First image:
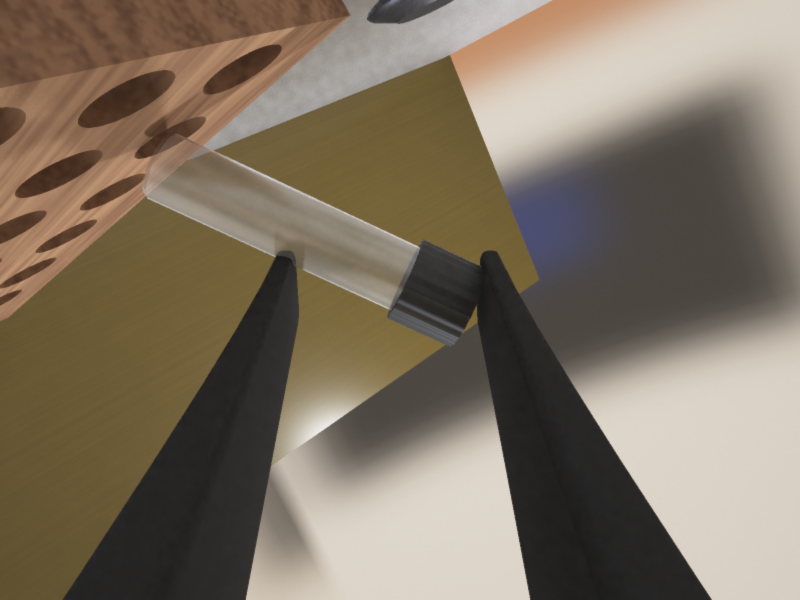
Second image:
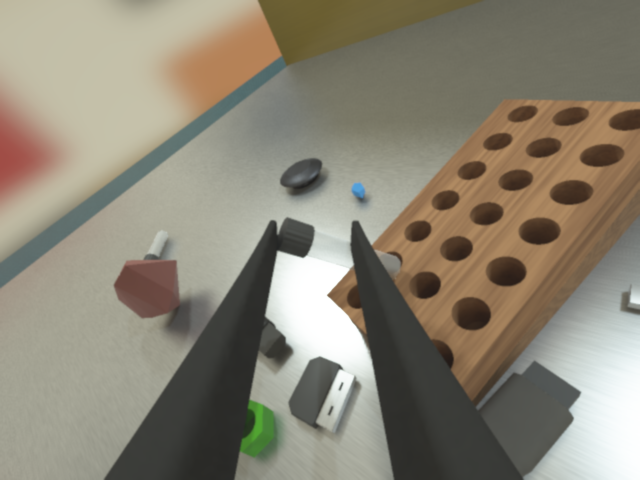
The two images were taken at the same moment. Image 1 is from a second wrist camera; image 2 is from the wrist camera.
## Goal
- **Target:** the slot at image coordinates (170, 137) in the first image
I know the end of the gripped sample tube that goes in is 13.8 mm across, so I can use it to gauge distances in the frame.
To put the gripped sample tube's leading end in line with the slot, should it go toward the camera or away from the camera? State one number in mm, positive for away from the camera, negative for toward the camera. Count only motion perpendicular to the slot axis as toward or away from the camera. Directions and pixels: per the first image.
+8
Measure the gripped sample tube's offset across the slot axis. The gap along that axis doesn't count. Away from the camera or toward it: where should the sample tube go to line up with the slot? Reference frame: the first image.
Away from it
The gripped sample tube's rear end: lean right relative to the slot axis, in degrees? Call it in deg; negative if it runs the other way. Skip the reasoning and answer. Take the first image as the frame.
+33
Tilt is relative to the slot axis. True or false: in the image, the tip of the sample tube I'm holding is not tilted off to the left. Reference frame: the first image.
False
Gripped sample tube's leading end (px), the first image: [158, 164]
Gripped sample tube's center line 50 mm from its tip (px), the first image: [393, 273]
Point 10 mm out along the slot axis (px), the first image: [197, 180]
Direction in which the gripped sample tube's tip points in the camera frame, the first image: [-0.91, -0.42, -0.08]
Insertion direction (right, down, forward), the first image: [-0.51, -0.85, -0.12]
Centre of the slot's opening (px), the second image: [389, 262]
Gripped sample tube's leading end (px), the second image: [393, 268]
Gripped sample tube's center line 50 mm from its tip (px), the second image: [312, 243]
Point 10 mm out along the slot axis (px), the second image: [383, 253]
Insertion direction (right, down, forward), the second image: [0.50, 0.58, 0.65]
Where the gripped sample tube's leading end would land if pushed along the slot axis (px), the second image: [396, 273]
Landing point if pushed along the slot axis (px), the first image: [144, 141]
